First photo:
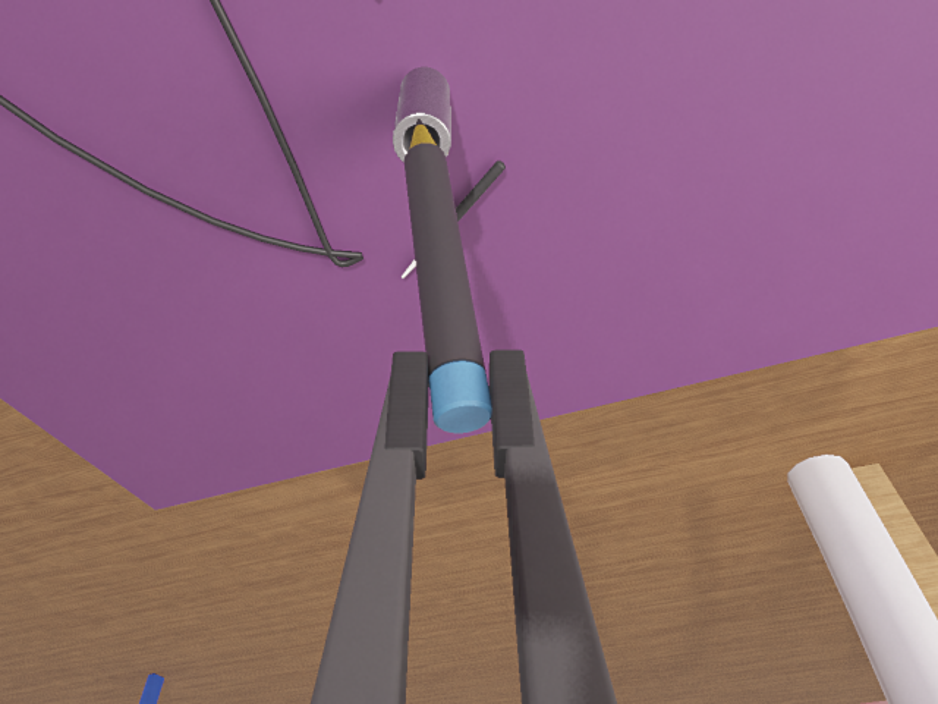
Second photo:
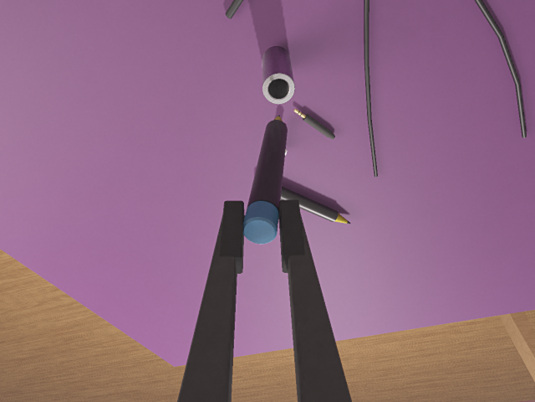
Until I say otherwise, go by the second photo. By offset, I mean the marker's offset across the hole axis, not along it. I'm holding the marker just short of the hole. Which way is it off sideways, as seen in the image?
Left.
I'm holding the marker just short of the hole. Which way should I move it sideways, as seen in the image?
Right.
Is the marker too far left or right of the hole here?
left
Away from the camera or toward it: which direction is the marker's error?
Away from the camera.
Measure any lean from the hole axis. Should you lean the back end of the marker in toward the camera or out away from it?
away
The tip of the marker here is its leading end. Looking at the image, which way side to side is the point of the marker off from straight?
Right
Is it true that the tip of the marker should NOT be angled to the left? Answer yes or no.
no
